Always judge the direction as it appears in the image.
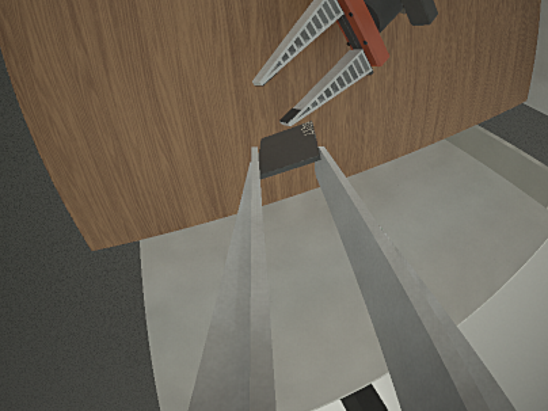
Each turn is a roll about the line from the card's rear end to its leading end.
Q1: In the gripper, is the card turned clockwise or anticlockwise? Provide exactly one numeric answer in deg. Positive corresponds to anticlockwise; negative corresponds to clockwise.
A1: 24
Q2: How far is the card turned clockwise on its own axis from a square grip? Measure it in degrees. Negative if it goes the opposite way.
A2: -24
